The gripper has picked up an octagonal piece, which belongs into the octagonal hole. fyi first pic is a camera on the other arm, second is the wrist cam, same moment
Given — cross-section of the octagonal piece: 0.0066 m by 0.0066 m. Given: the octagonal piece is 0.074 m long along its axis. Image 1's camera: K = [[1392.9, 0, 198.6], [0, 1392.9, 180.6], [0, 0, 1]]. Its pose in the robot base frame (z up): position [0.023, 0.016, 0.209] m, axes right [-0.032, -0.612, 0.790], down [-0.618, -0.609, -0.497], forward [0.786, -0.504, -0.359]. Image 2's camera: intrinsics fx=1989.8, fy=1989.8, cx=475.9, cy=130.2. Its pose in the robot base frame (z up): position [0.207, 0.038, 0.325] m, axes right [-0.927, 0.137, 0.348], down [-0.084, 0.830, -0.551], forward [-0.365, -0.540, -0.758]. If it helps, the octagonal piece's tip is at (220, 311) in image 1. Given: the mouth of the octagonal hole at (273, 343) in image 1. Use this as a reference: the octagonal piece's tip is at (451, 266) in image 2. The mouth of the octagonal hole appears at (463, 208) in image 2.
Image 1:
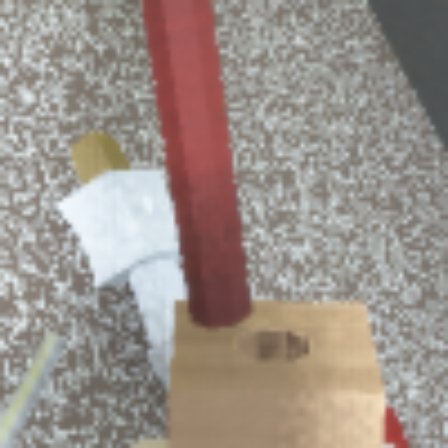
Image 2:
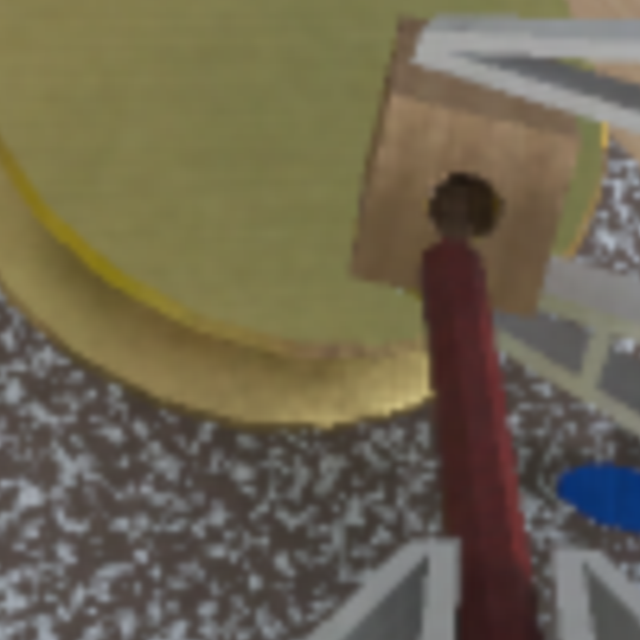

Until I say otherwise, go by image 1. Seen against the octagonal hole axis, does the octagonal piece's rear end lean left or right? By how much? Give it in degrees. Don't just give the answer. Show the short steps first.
Leading end at (220, 311)
30 mm back along its center line: (182, 41)
If it were straight, that would be at (227, 30)
The difference has a component of 43.9 px left
At about 10.36 px/mm, that's 43.9 / 10.36 = 4.2 mm
Its rear end leans asin(4.2 / 30) = 8° that way, so its leading end points right
Answer: 8° left

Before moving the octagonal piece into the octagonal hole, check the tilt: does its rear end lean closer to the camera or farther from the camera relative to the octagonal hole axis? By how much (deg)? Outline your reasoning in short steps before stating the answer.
If it were straight, the octagonal piece would be seen about 65° from end-on
It's seen about 60° from end-on
Its rear end leans 65 - 60 = 5° closer to the camera, so its leading end points farther from the camera
Answer: 5° closer

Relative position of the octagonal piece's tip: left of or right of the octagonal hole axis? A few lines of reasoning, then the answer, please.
Leading end at (220, 311), octagonal hole at (273, 343)
Gap along the axis ≈ 3.5 mm
Pushed straight in, it lands at (220, 341)
Its miss has a component of 53.4 px left
Scale that way ≈ 9.51 px/mm
Offset = 53.4 / 9.51 = 5.6 mm
Answer: left
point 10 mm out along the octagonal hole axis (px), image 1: (276, 255)
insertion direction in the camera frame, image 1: [-0.02, 0.94, 0.33]
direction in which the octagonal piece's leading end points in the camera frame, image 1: [0.13, 0.90, 0.42]
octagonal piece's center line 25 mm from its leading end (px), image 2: (466, 385)
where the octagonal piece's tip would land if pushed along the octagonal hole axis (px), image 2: (451, 256)
